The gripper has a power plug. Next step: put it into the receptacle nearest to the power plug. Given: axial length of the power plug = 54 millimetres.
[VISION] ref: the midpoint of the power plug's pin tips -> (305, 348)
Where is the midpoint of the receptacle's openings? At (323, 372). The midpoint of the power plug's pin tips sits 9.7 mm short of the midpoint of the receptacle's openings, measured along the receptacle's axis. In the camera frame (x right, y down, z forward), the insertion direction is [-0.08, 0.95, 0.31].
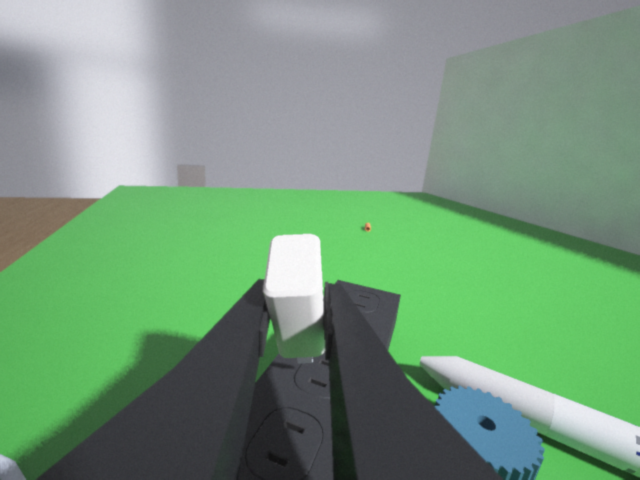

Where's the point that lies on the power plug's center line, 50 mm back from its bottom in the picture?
(294, 268)

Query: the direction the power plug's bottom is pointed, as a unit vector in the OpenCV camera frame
[0.05, 0.76, 0.65]

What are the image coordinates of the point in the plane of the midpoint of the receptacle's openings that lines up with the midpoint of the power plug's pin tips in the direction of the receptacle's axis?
(304, 366)

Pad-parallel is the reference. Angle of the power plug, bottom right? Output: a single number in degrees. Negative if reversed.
7.7

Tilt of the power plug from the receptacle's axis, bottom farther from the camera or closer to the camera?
farther

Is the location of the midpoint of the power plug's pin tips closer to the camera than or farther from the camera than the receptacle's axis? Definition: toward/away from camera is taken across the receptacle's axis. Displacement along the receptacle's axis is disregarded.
farther

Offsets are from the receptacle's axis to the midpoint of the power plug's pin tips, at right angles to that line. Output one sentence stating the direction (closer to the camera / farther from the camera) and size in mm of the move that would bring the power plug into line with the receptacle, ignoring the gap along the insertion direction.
Move it 3 mm closer to the camera.

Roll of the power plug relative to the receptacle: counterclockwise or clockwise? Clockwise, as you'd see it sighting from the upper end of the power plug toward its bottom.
counterclockwise

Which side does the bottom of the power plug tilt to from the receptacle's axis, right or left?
right

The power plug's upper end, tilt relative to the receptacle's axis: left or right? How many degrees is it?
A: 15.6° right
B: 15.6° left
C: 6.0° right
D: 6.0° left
D

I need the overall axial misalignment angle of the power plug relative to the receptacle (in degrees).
23.8°

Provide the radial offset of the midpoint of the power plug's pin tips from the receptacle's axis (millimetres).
9 mm
